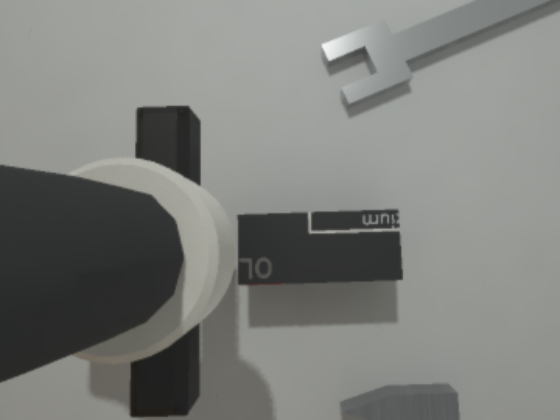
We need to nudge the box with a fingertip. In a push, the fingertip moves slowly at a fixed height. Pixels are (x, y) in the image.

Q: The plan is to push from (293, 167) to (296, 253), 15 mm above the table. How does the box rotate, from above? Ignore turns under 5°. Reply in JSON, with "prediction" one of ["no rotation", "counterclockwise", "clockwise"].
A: {"prediction": "counterclockwise"}
